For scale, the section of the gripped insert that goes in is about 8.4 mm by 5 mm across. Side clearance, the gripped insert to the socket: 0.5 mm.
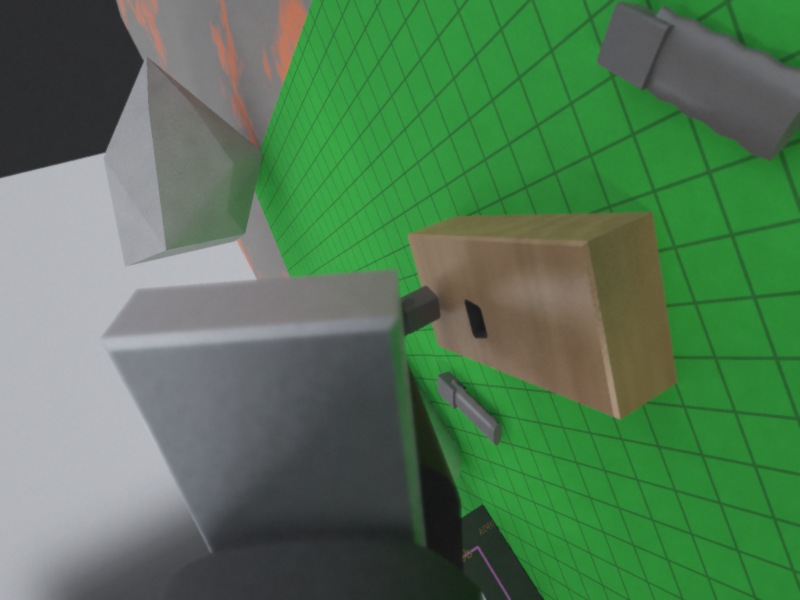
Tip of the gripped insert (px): [433, 303]
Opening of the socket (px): [476, 320]
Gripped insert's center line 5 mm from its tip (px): [415, 312]
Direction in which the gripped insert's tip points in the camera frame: [0.84, -0.42, 0.35]
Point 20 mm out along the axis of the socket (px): [396, 358]
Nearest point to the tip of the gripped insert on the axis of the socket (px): [469, 323]
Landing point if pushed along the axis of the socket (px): [440, 300]
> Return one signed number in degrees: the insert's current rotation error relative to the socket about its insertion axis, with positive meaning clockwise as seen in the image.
20
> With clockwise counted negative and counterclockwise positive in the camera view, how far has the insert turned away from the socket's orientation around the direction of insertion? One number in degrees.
-20°
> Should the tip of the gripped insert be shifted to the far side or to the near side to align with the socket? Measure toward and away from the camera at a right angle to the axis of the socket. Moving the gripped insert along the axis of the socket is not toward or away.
Near side
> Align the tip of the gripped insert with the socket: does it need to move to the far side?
No
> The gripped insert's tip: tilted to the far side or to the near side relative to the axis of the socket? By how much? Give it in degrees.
2° to the near side
